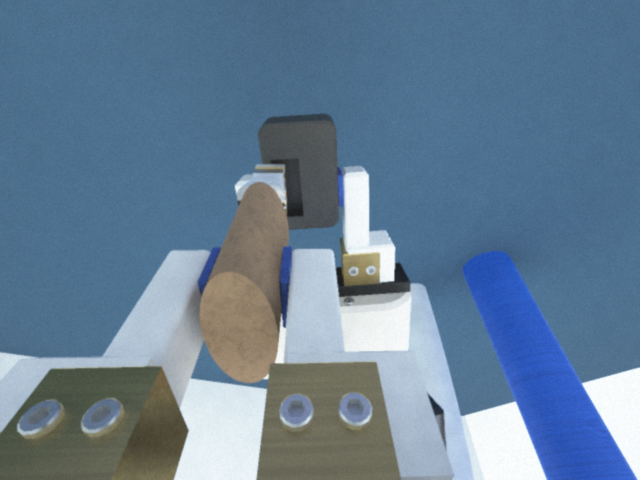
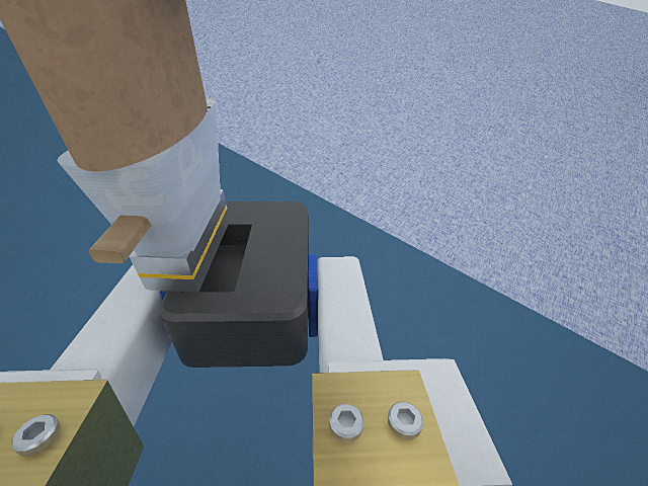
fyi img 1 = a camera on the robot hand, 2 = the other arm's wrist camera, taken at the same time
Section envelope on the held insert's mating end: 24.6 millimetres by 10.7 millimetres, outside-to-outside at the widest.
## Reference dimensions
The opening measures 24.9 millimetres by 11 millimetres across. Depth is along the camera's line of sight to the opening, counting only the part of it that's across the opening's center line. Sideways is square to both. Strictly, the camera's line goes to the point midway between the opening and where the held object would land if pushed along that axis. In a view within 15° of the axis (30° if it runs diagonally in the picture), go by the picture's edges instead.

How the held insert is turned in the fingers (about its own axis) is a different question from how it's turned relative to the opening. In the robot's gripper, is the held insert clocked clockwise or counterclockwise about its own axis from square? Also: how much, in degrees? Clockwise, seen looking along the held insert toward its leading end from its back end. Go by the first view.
0.0°

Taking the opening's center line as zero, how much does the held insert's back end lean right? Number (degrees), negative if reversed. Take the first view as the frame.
1.1

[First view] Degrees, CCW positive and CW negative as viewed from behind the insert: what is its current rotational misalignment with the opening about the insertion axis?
-3.6°

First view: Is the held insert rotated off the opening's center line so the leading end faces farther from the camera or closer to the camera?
closer

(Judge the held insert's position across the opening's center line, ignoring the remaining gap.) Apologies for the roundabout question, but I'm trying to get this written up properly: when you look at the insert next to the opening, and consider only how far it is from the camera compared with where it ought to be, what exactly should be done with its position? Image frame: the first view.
Move it closer to the camera

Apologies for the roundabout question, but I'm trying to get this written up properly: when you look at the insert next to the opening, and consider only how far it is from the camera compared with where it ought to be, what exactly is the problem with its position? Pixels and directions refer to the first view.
It's too far from the camera
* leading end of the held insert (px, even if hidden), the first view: (273, 192)
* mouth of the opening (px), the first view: (287, 189)
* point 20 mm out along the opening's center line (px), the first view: (284, 209)
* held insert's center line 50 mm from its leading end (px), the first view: (255, 268)
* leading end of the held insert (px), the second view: (193, 253)
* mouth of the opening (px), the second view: (221, 253)
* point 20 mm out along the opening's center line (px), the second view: (203, 176)
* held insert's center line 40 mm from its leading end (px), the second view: (131, 60)
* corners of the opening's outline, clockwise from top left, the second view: (211, 224), (252, 224), (234, 291), (180, 292)
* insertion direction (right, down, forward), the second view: [-0.02, 0.79, 0.61]
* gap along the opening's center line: 0.8 mm
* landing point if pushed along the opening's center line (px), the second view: (194, 255)
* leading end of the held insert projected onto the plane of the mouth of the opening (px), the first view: (273, 192)

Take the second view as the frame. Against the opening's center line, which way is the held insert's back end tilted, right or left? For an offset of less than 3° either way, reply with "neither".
neither

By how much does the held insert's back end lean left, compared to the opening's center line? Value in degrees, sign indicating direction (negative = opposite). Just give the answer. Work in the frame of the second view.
0.9

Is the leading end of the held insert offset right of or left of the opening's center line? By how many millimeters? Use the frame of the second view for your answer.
left, 5.9 mm

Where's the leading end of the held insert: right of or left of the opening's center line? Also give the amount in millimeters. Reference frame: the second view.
left, 5.9 mm
